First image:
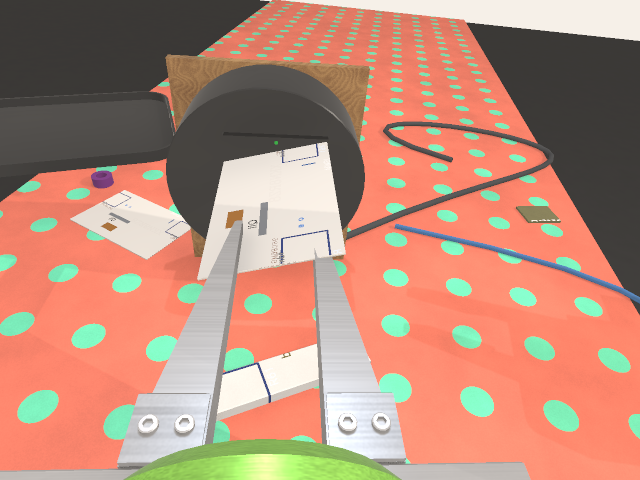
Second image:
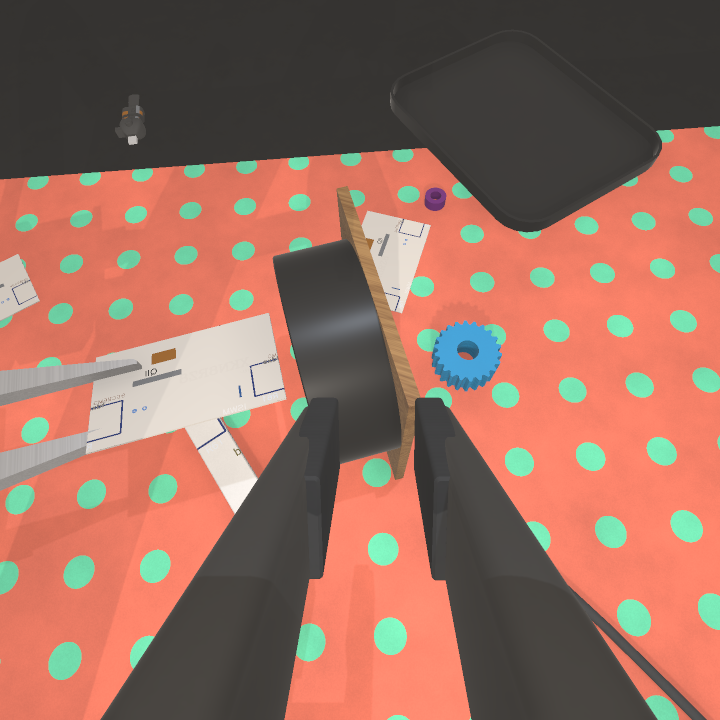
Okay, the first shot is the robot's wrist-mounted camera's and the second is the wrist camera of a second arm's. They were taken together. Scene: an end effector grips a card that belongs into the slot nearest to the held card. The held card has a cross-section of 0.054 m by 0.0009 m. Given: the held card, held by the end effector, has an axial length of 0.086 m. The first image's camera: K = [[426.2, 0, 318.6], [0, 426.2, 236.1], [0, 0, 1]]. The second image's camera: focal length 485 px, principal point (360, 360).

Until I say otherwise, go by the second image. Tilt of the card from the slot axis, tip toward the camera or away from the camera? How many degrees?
0 degrees
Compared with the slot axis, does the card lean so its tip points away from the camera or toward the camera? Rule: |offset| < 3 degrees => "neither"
neither
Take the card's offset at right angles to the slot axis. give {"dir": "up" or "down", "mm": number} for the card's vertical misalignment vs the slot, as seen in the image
{"dir": "down", "mm": 2.1}
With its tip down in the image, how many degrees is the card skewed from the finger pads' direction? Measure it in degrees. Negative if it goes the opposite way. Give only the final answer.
-1
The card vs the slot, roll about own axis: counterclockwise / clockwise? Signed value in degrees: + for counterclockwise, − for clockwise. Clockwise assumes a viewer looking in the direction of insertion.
14
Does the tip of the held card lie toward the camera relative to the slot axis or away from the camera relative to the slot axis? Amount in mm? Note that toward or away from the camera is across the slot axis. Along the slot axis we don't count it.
away, 4.5 mm
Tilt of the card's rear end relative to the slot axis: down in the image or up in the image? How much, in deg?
down, 1 degree
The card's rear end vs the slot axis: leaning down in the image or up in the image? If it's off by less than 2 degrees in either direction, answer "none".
none
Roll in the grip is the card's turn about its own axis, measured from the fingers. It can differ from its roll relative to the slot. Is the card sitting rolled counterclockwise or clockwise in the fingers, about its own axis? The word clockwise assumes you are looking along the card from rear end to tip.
counterclockwise
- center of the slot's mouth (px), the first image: (276, 135)
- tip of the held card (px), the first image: (275, 152)
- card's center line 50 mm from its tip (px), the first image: (273, 208)
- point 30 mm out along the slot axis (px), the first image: (274, 164)
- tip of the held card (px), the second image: (277, 352)
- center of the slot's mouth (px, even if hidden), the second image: (293, 343)
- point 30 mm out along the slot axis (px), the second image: (229, 360)
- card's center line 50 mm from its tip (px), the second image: (170, 381)
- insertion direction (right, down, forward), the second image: [0.96, -0.25, 0.08]
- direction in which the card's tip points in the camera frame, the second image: [0.96, -0.26, 0.08]
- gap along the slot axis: 8.7 mm
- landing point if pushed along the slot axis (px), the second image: (295, 348)
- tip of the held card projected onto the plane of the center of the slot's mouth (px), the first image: (275, 144)
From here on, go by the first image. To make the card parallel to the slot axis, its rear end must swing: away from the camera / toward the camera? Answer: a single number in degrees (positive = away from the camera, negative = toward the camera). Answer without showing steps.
0
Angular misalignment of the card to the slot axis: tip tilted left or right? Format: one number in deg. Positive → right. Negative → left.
-1
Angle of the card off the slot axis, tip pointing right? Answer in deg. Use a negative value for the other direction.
-1
